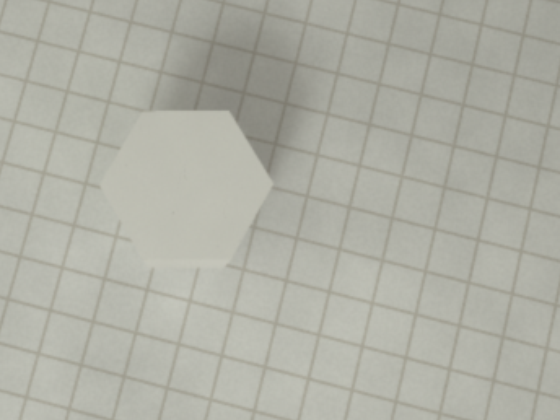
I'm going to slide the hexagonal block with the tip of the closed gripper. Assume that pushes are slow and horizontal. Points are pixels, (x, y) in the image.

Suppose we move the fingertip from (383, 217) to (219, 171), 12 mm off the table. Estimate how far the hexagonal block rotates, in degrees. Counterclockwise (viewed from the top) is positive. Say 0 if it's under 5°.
19
